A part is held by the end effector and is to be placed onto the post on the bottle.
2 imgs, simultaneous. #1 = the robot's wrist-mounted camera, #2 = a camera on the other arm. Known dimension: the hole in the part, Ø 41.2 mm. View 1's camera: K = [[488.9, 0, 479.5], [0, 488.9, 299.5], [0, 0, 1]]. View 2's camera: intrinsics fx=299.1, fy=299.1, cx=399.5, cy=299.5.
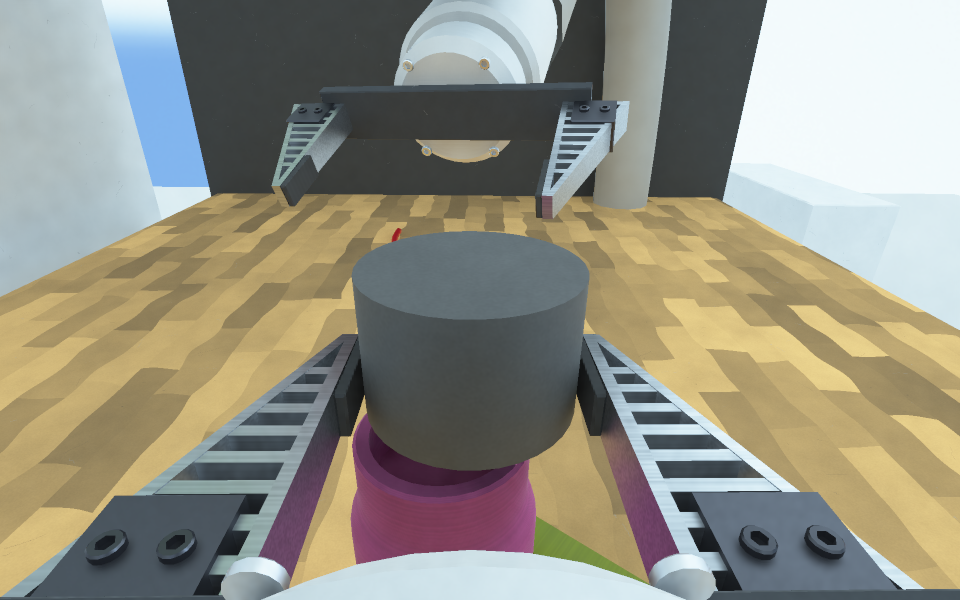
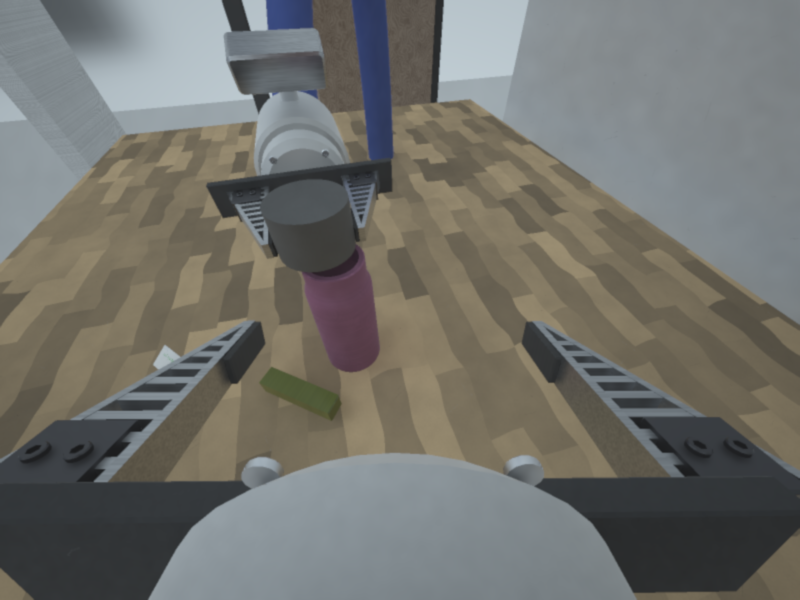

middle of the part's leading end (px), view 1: (470, 395)
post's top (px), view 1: (442, 430)
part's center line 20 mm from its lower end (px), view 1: (471, 315)
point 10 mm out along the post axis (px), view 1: (441, 394)
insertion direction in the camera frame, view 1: [-0.01, 0.90, 0.43]
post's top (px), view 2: (332, 258)
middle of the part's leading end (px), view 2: (318, 246)
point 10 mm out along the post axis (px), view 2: (329, 245)
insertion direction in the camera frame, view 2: [0.02, 0.67, 0.74]
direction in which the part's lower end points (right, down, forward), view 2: [0.02, 0.67, 0.74]
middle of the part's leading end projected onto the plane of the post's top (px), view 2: (321, 259)
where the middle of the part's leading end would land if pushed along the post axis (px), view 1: (470, 432)
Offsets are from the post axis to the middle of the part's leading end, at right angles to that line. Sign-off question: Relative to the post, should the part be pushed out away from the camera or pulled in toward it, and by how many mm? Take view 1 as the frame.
Out away from the camera, 1 mm
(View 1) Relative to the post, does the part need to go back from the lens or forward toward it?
Back from the lens, 1 mm.
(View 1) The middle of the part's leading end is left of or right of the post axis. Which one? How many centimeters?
0.7 cm right
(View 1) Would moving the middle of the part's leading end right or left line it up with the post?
left
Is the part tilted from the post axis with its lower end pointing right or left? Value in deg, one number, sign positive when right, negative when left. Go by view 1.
0
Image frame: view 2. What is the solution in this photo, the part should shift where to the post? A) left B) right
B
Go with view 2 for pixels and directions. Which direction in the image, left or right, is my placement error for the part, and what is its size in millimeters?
Left, 7 mm
